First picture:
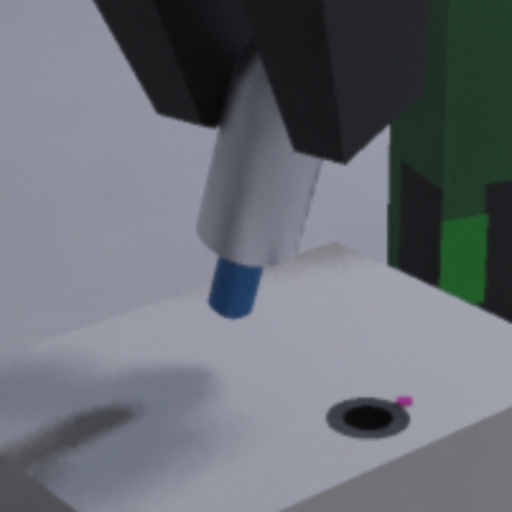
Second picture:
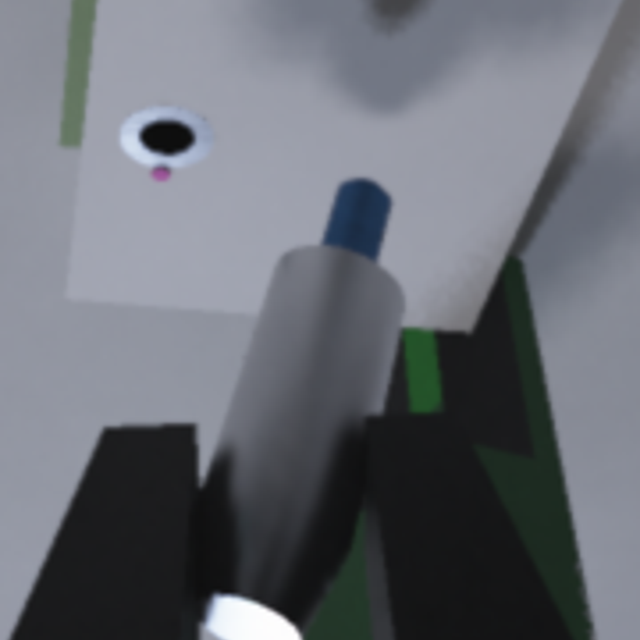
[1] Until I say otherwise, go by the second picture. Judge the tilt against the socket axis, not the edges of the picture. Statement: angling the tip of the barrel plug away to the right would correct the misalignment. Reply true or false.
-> false
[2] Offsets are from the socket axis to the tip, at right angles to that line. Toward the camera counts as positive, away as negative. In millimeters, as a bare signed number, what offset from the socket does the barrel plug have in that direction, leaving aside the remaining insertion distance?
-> 1.8
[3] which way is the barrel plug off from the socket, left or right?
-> right
